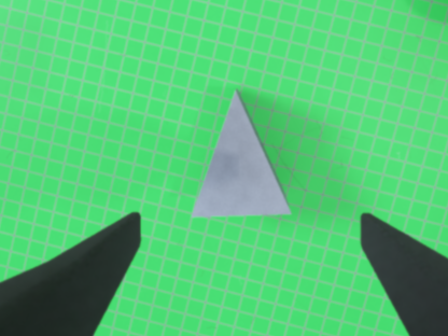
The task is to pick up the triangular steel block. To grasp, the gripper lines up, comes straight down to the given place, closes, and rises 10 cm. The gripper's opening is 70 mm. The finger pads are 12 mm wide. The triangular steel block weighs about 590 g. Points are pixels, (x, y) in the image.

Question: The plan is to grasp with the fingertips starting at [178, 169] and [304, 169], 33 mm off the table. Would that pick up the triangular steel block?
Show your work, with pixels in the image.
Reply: Way in: clear.
The fingers overlap it by 8 mm from their tips.
Width at the pads: 39 mm
Once gripped, the pads press on it about 20° from head-on.
Weight: about 590 g
Center of mass: [239, 165], 1 mm horizontally from the middle of where it's gripped
The pads can hold that.
Answer: Yes
